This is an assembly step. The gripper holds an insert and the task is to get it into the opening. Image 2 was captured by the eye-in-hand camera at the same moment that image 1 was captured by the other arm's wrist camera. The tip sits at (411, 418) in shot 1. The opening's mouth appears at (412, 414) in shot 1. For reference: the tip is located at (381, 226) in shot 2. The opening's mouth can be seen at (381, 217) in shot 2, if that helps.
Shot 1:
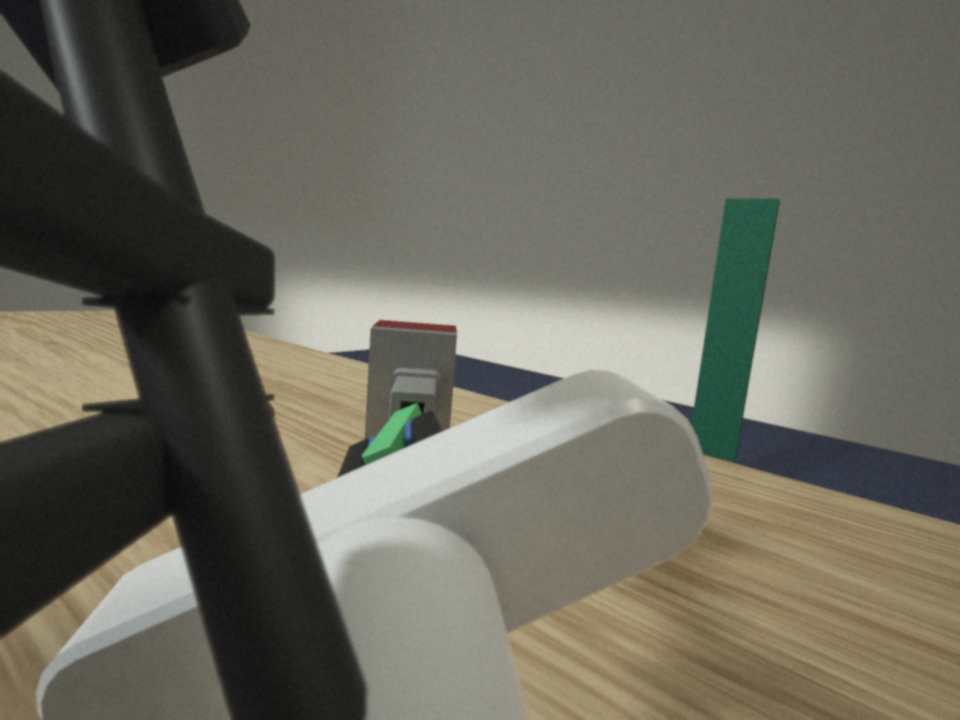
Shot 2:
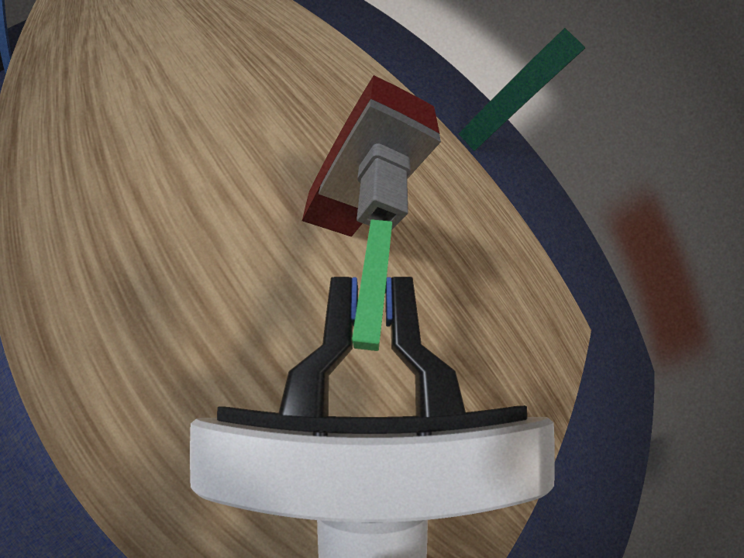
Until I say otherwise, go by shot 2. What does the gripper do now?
Tilt the insert's rear end 4° right and 4° away from the camera, pivoting on its tip. Twist it 27° clockwise, as seen from its rear end. Then push it straight in.
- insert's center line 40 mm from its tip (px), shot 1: (393, 446)
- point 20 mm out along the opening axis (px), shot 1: (409, 428)
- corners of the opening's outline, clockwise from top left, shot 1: (400, 401), (425, 403), (423, 426), (399, 424)
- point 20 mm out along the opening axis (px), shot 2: (380, 251)
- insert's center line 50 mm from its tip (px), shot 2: (368, 324)
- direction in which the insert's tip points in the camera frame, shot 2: [0.11, -0.85, 0.52]
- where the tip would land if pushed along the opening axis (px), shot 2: (381, 217)
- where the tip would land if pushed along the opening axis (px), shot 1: (411, 414)
